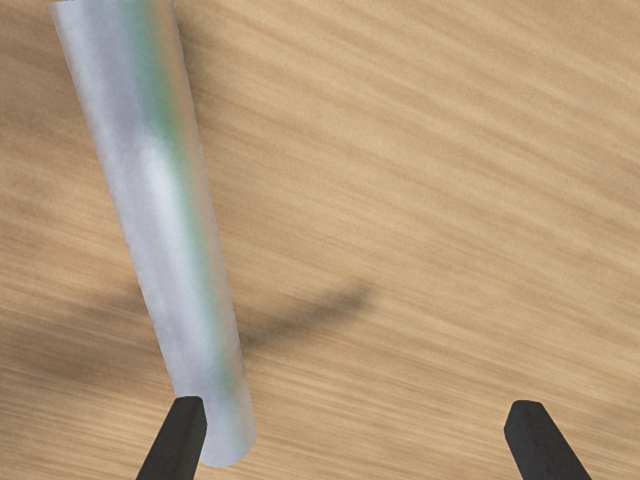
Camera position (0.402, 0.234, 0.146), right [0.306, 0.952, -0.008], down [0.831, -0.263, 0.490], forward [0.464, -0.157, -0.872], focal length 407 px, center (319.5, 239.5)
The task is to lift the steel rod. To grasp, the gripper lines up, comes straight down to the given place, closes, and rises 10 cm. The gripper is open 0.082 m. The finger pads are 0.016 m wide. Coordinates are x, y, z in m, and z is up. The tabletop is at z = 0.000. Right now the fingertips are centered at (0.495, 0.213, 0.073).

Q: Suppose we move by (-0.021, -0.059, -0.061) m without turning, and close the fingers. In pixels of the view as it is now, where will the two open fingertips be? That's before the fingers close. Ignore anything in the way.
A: (87, 276) and (292, 279)

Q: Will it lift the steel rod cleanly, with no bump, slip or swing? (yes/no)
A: yes

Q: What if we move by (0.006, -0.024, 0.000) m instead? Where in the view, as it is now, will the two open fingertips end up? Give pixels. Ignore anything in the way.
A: (139, 442) and (424, 446)

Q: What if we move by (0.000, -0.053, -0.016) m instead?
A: (69, 402) and (320, 405)

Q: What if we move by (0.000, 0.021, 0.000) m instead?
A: (278, 396) and (591, 400)

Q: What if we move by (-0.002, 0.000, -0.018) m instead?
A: (217, 359) and (484, 363)

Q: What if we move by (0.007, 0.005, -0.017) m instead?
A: (244, 375) and (506, 379)
